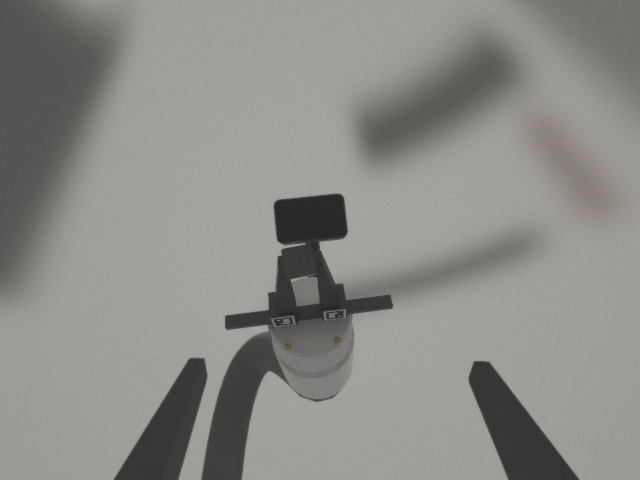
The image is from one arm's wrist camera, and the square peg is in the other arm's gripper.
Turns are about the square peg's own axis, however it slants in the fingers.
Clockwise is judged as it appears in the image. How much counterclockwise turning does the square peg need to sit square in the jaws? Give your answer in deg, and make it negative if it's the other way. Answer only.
-4.3
